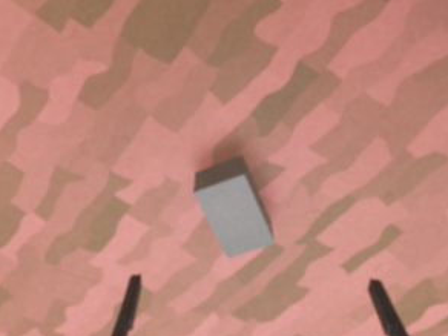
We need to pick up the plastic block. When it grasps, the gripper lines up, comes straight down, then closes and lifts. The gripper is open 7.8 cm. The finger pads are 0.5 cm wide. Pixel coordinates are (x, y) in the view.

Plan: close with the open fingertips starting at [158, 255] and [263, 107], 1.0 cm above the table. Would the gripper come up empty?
Yes.
